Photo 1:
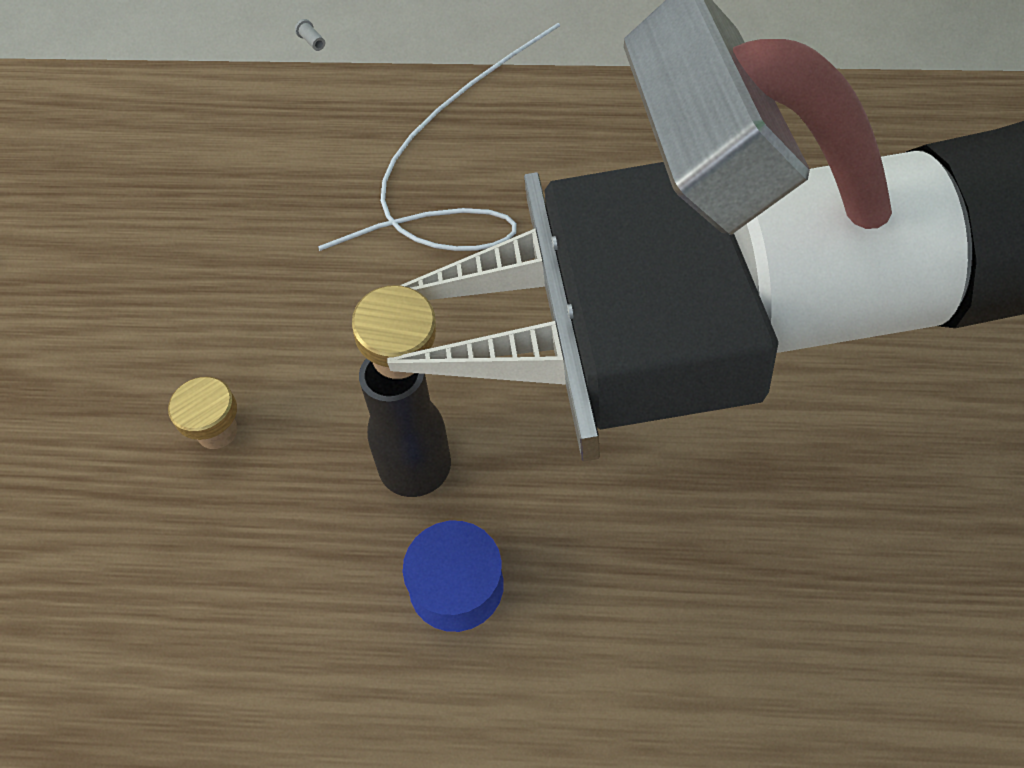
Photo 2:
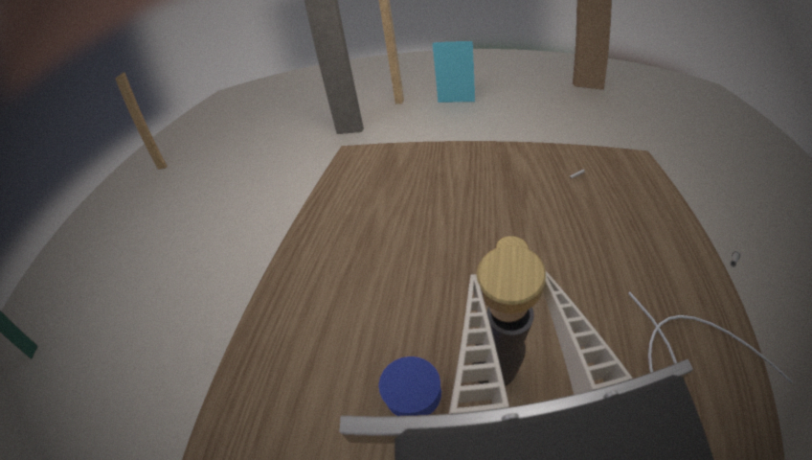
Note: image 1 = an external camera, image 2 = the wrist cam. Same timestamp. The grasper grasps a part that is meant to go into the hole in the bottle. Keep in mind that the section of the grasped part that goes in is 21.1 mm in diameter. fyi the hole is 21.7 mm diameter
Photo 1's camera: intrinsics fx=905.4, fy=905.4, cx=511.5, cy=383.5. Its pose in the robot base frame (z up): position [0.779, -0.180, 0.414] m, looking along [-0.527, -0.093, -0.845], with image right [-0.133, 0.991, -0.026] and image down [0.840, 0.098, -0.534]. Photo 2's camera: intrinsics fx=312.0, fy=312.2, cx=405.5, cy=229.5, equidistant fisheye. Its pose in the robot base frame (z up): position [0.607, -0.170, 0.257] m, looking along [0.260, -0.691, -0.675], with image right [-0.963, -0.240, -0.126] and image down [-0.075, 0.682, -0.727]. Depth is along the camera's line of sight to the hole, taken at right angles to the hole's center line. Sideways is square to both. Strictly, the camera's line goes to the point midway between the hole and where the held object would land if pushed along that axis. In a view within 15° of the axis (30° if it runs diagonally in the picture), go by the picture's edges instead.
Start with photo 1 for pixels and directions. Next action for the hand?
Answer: Swing the part's top 3 degrees left and 7 degrees farther from the camera, pivoting on its lower end. Shift the part 4 mm left and 5 mm farther from the camera. Then push it straight in.
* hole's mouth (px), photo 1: [391, 373]
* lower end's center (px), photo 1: [397, 355]
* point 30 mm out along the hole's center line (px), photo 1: [380, 329]
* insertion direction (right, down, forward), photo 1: [0.03, 0.53, 0.84]
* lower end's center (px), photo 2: [508, 303]
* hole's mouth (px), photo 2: [510, 313]
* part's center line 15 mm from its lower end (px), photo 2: [510, 287]
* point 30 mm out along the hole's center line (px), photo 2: [519, 279]
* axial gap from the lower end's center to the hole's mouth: 18 mm
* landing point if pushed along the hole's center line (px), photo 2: [504, 322]
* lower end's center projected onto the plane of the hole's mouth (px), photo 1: [403, 381]

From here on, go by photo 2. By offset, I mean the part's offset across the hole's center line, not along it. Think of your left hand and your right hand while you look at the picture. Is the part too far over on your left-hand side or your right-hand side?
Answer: It's too far over on the left-hand side.
